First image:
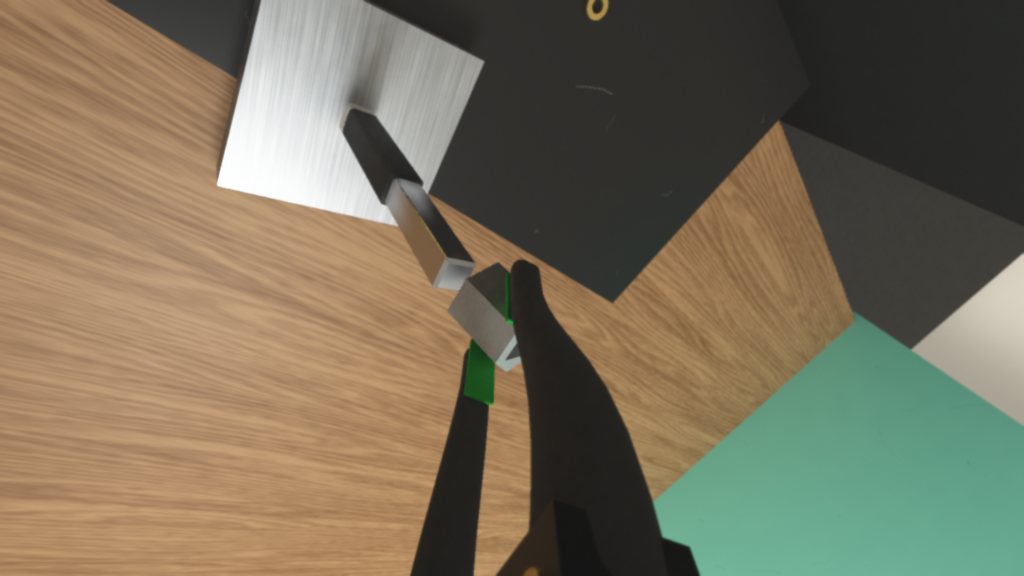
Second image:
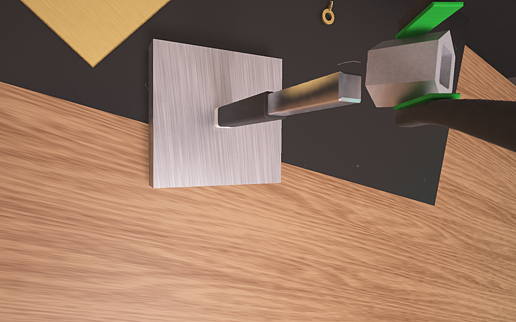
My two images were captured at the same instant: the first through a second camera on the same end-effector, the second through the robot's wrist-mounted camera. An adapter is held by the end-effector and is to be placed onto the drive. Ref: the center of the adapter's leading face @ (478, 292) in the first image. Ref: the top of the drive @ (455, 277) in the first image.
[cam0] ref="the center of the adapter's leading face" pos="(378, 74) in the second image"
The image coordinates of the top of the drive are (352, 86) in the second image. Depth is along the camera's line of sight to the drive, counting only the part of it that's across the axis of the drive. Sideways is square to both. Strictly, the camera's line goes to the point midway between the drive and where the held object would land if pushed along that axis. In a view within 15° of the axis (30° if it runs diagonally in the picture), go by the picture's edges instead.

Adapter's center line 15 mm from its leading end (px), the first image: (508, 322)
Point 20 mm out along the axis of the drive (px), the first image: (478, 313)
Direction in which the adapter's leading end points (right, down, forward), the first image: [-0.65, -0.63, 0.42]
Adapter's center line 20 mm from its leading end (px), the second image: (433, 69)
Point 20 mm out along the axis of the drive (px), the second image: (389, 77)
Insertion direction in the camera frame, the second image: [-0.45, -0.03, 0.89]
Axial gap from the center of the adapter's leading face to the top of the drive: 12.4 mm
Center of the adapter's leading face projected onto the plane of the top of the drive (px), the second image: (356, 80)
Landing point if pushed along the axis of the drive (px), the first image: (464, 271)

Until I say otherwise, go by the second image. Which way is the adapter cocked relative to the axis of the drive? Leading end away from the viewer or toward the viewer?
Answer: Toward

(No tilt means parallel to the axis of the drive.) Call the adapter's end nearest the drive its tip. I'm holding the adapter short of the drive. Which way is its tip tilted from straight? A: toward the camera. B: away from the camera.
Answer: A

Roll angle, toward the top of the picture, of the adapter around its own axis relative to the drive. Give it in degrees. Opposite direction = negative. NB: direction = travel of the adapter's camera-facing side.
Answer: 3

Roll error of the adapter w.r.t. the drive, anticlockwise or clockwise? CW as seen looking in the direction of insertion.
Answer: Clockwise

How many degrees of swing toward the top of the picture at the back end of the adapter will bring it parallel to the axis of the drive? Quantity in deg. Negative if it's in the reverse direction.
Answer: 8

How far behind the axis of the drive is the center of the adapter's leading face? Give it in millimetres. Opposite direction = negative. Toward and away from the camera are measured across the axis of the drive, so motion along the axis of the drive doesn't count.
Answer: 3.0

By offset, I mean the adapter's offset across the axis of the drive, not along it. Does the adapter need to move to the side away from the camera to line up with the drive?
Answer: No
